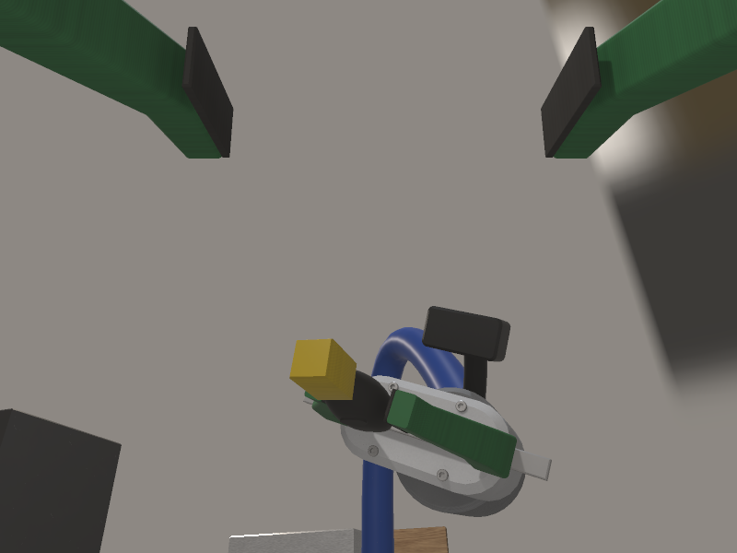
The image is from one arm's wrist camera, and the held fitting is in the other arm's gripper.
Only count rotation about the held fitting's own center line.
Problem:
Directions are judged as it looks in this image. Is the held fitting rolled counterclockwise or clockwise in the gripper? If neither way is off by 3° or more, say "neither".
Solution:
Counterclockwise
